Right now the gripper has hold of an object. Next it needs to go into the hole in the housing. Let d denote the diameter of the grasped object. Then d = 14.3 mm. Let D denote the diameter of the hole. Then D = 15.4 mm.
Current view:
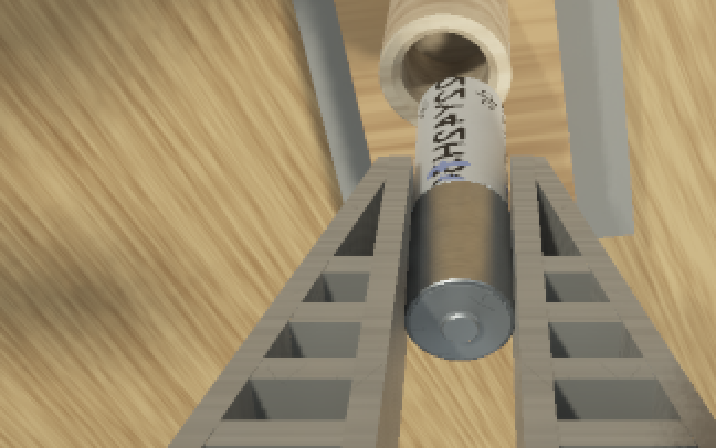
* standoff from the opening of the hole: 8.5 mm

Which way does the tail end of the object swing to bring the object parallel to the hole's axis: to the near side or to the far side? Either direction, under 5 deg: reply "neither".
neither

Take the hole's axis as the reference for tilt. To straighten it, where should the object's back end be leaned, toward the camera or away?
It should be leaned toward the camera.
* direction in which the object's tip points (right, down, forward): [-0.02, -0.58, 0.82]

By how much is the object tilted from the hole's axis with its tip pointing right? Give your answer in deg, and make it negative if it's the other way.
-1

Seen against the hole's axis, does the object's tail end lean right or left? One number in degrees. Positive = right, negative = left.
1

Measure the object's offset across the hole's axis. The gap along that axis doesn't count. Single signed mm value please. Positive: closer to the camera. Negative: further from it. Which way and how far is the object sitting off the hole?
-2.1
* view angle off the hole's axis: 28 deg
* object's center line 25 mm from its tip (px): (460, 204)
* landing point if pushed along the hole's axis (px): (462, 88)
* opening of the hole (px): (444, 76)
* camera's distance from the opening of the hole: 18.0 cm

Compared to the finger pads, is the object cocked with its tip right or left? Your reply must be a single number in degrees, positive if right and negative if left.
-1
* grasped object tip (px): (461, 112)
